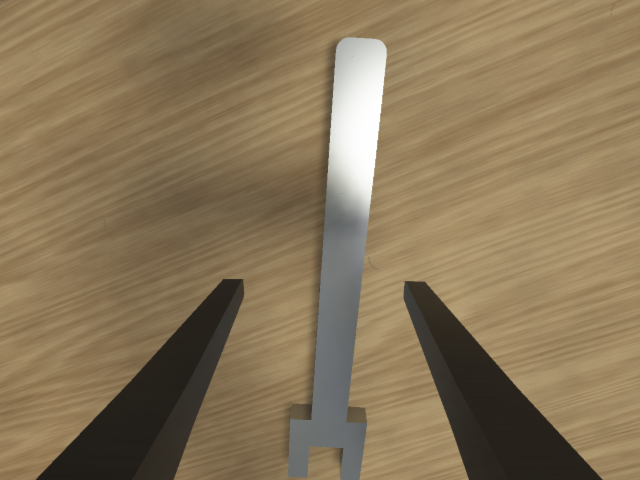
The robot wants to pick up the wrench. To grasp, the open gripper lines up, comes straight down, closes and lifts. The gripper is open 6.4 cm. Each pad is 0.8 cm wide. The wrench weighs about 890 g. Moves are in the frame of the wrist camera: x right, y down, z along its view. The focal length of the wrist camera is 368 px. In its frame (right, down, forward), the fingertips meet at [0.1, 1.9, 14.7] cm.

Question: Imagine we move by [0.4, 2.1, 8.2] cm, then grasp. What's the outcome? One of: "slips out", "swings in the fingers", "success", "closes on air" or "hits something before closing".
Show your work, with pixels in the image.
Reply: Open fingertips: [277, 303] and [379, 304]
Their height above the table: 0.8 cm
Way in: clear.
The fingers overlap it by 0.6 cm from their tips.
Width at the pads: 2.4 cm
Once gripped, the pads press on it head-on.
Weight: about 890 g
Center of mass: [336, 320], 1.2 cm horizontally from the middle of where it's gripped
The pads can hold that.
Answer: success

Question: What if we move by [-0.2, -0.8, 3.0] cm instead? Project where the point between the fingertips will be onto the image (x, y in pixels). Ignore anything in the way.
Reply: [318, 262]

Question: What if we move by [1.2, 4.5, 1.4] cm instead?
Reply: [351, 386]

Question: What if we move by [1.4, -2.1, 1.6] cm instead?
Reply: [355, 236]

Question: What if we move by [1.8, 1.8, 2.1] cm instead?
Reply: [362, 322]
